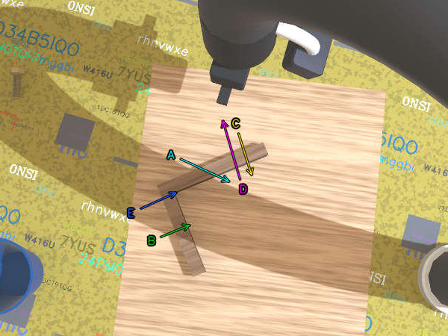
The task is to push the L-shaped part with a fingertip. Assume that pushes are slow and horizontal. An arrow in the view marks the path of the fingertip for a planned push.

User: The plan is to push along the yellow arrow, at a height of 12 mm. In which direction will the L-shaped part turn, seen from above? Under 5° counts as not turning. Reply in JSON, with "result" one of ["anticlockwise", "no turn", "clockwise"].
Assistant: {"result": "clockwise"}
